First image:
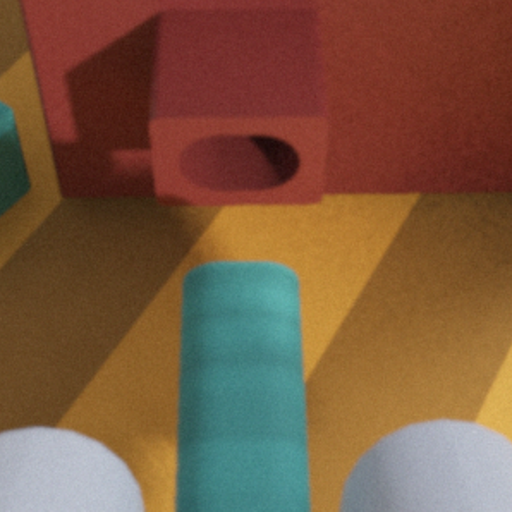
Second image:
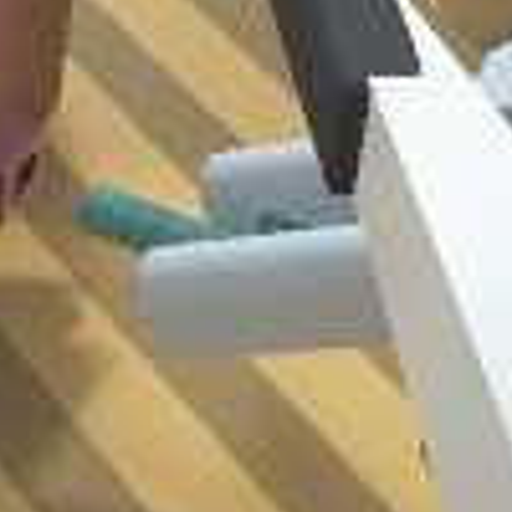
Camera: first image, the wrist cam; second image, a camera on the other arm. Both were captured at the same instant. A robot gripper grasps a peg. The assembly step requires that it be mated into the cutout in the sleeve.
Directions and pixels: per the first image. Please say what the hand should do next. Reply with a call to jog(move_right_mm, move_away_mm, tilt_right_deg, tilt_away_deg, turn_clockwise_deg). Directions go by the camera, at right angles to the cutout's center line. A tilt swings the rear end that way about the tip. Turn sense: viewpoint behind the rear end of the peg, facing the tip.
jog(0.0, -0.5, 0, 0, 0)

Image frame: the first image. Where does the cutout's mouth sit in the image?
[239, 163]

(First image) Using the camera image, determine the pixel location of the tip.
[240, 283]

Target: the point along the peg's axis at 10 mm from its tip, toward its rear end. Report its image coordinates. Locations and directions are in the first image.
[241, 405]

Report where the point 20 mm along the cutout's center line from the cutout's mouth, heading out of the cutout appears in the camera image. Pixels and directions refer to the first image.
[241, 383]

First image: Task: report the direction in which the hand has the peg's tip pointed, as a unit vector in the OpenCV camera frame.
[-0.03, -0.74, 0.67]

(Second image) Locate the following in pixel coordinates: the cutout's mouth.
[23, 178]

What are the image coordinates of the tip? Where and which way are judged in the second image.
[88, 205]

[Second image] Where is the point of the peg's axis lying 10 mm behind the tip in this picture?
[145, 227]

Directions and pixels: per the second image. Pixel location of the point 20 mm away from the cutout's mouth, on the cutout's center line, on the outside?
[137, 222]

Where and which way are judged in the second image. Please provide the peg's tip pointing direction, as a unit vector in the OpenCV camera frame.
[-0.87, -0.31, 0.37]

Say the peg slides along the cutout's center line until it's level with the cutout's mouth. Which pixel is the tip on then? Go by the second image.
[23, 180]

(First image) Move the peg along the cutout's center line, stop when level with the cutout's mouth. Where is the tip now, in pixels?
[239, 167]
